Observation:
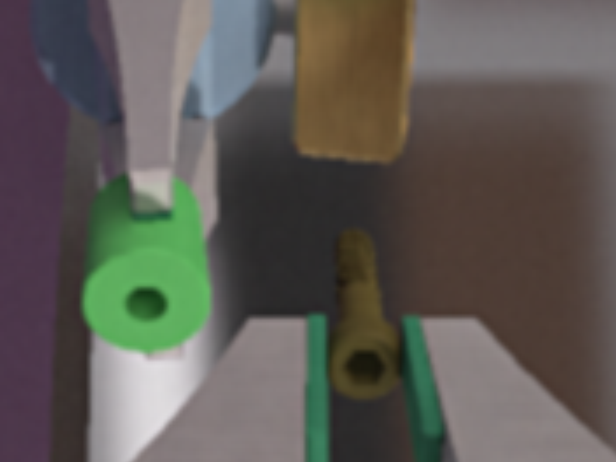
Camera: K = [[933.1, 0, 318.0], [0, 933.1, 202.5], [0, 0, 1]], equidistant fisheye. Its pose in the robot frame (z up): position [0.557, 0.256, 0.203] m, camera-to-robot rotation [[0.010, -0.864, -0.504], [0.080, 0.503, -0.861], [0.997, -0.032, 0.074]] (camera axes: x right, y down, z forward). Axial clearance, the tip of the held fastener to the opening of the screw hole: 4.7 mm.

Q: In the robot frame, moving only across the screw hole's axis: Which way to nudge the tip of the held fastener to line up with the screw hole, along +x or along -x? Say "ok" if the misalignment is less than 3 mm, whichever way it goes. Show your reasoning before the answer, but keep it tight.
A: Move right ≈ -33.9 mm, along [0.11, -0.08, 0.99]
Move to the far side ≈ 7.4 mm, along [-0.99, -0.01, 0.11]
x: -33.9 × 0.11 + 7.4 × -0.99 = -11.1 mm
Answer: -x

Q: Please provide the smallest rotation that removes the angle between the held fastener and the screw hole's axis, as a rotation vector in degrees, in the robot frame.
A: [9, -1, 11]

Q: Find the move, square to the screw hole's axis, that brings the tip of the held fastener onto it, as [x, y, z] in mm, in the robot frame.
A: [-11.1, 2.8, -32.8]

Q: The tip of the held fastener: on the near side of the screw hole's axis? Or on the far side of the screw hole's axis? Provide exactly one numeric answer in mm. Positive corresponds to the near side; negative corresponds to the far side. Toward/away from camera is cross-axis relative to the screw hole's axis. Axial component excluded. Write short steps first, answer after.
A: Tip at (353, 246), screw hole at (146, 304)
Gap along the axis ≈ 4.7 mm
Pushed straight in, it lands at (347, 230)
Its miss has a component of 38.0 px to the near side
Scale that way ≈ 5.16 px/mm
Offset = 38.0 / 5.16 = 7.4 mm
Answer: +7.4

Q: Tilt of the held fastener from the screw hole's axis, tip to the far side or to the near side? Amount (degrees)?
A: far side, 12°

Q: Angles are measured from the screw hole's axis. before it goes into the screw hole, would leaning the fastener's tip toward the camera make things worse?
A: no

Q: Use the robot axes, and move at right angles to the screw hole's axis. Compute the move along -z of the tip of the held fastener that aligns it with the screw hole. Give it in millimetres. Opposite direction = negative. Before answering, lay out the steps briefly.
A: Move right ≈ -33.9 mm, along [0.11, -0.08, 0.99]
Move to the far side ≈ 7.4 mm, along [-0.99, -0.01, 0.11]
z: -33.9 × 0.99 + 7.4 × 0.11 = -32.7 mm
Answer: +32.7

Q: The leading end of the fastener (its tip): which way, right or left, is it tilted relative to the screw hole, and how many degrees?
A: Right, 8°

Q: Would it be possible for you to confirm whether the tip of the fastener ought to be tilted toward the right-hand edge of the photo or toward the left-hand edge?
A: It ought to be tilted toward the left-hand edge.

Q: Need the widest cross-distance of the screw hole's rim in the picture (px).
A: 44 px

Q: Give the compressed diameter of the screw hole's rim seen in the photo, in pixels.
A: 35 px

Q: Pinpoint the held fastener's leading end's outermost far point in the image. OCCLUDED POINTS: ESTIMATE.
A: (355, 263)

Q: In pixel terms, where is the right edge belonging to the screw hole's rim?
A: (167, 300)

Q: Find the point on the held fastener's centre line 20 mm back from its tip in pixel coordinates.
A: (358, 301)

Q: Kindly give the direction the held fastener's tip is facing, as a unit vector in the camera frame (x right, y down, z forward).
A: [0.00, -0.33, 0.94]
